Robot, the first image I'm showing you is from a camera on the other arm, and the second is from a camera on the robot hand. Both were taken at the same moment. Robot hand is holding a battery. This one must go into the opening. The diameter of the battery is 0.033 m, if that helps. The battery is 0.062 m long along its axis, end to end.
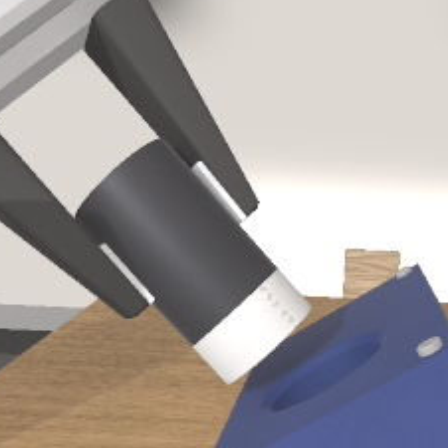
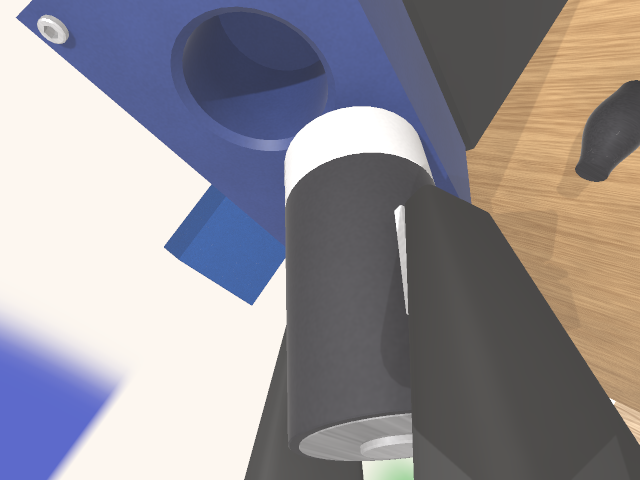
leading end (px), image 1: [270, 345]
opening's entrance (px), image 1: [322, 370]
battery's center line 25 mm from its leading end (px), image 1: [210, 280]
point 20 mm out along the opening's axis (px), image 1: [282, 304]
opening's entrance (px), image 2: [254, 90]
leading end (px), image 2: [353, 164]
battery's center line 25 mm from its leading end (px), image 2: [366, 248]
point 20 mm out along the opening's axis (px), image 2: [234, 153]
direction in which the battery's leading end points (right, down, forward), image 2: [-0.06, -0.79, 0.61]
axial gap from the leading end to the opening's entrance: 8 mm
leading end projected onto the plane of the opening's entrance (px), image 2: [355, 140]
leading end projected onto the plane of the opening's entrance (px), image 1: [285, 370]
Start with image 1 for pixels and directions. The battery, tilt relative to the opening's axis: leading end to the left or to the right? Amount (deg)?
11 deg right
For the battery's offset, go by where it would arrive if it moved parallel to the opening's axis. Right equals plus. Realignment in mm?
9 mm
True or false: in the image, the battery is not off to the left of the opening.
False
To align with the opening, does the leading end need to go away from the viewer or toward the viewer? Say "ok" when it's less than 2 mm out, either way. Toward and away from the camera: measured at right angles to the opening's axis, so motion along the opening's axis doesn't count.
toward
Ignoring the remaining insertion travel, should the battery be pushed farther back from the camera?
No.
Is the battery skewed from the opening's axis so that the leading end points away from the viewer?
no
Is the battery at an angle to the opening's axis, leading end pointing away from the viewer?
no
